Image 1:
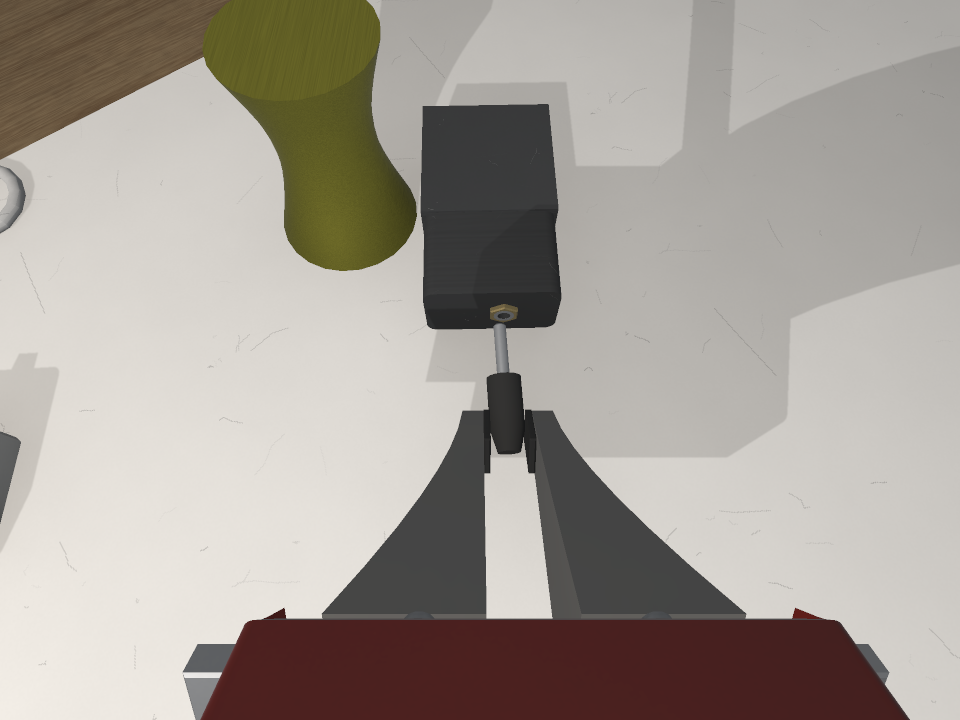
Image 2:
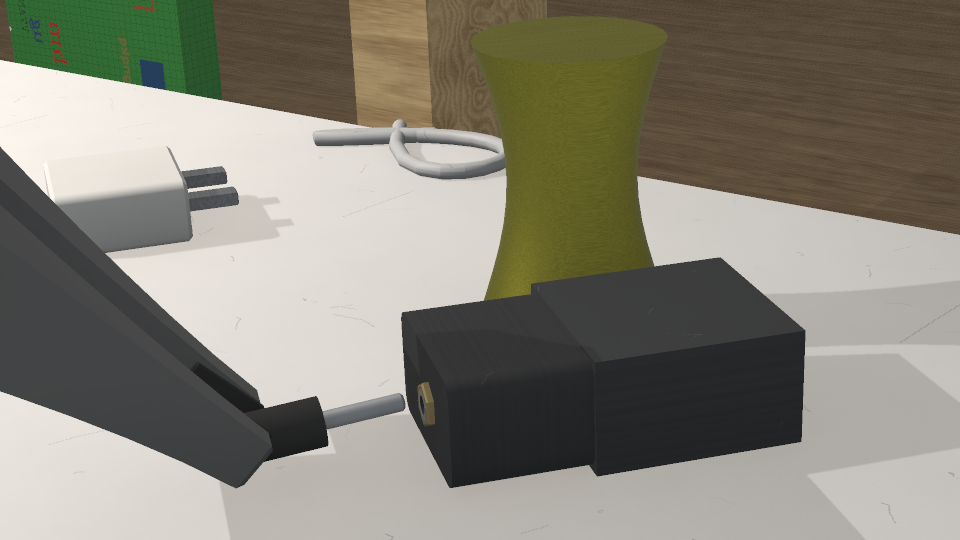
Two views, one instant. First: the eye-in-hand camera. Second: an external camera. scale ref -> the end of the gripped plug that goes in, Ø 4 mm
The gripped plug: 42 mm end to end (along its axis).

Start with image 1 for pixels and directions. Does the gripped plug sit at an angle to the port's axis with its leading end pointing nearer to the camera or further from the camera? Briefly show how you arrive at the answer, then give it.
Leading end at (499, 324)
30 mm back along its center line: (506, 414)
If it were straight, that would be at (503, 412)
The difference has a component of 2.3 px further from the camera
At about 1.01 px/mm, that's 2.3 / 1.01 = 2.3 mm
Its rear end leans asin(2.3 / 30) = 4° that way, so its leading end points nearer to the camera
Answer: Nearer
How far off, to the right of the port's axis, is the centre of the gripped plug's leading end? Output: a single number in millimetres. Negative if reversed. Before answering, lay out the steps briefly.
Leading end at (499, 324), port at (503, 315)
Gap along the axis ≈ 3.6 mm
Pushed straight in, it lands at (499, 314)
Its miss has a component of 4.7 px to the left
Scale that way ≈ 3.05 px/mm
Offset = 4.7 / 3.05 = 1.5 mm
Answer: -1.5
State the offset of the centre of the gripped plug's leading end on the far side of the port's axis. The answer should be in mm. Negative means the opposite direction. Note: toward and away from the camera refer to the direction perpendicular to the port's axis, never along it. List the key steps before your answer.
Image 1: leading end at (499, 324), port at (503, 315)
Image 2: leading end at (403, 401), port at (422, 405)
Let g be the gap along the axis, d the offset away from image 1's camera, and s the offset to the right in image 1
s ≈ -1.5 mm
In image 1 it looks 2.8 mm out along the axis: 0.89 g + 0.46 d = 2.8
In image 2 it looks -1.4 mm across the axis (down is positive): 0.92 d + 0.4 s = -1.4
Solving: g = 3.6 mm, d = -0.9 mm
Answer: -0.9
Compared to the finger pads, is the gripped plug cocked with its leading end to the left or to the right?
Left
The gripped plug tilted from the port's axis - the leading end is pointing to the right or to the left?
Left
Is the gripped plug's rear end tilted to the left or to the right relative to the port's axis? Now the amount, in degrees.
2° right
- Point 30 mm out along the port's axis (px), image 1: (507, 402)
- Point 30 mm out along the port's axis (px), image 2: (282, 426)
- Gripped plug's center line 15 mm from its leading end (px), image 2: (335, 417)
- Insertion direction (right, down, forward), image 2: [0.97, -0.13, 0.23]
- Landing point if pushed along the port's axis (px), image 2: (420, 398)
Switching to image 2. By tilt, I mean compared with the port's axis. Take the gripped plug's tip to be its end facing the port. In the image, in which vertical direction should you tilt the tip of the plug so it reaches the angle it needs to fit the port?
Down
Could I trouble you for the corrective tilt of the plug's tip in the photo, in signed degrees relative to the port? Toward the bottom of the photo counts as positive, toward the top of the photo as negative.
+5°
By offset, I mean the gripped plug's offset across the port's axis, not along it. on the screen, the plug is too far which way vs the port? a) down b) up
b
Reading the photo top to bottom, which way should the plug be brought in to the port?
Toward the bottom
